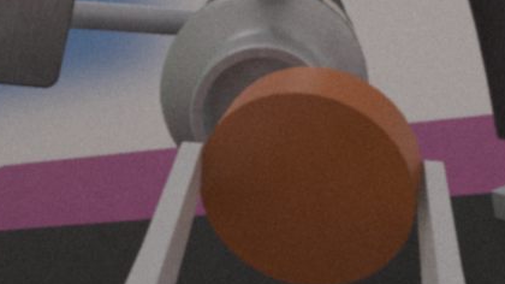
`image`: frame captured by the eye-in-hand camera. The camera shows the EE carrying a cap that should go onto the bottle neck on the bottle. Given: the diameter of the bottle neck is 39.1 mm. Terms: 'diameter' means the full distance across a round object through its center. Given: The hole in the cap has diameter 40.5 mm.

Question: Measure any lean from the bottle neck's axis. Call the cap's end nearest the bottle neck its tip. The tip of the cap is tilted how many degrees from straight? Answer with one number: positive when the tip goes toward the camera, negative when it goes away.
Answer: +14°
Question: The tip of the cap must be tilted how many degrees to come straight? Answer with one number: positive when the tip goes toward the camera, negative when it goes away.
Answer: -14°
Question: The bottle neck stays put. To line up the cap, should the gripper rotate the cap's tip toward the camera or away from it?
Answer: Rotate the tip 14° away from the camera.
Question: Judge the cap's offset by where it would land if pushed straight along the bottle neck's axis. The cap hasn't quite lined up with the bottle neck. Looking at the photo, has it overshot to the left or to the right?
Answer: It has overshot to the right.
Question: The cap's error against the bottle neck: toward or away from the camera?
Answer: Toward
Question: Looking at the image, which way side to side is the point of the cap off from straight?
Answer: Right
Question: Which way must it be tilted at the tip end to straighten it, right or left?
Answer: left
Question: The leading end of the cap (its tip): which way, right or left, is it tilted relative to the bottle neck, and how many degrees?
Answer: Right, 13°
